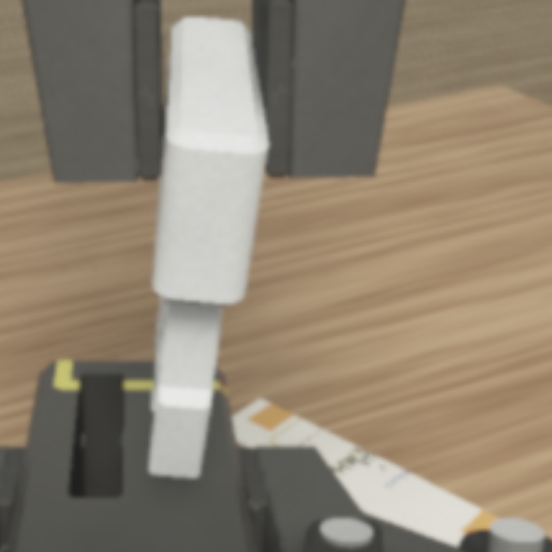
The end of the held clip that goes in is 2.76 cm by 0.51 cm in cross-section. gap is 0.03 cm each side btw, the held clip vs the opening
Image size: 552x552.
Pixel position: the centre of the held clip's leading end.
(175, 400)
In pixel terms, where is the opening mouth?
(98, 428)
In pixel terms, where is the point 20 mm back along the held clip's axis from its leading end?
(194, 244)
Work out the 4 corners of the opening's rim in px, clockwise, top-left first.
(79, 373), (124, 373), (122, 498), (67, 498)
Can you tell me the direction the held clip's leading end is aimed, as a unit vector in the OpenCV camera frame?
[-0.07, 0.83, 0.55]
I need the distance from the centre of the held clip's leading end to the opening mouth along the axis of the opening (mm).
4
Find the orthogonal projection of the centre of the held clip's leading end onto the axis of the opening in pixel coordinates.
(98, 398)
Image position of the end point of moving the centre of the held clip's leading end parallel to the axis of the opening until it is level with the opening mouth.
(175, 431)
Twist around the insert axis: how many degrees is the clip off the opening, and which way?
2°, clockwise
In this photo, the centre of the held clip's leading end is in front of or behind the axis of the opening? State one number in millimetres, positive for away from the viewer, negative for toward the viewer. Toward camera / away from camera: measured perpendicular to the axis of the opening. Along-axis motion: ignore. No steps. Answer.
0
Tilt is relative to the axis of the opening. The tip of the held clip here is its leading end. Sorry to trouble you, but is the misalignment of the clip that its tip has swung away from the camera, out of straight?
Yes
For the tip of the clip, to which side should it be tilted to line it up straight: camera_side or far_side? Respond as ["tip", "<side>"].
["tip", "camera_side"]
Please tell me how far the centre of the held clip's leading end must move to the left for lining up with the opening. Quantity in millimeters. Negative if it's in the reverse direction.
9
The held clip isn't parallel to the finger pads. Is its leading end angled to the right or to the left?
left
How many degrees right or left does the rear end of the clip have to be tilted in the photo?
4° left.
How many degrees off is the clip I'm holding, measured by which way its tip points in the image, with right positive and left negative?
-4°
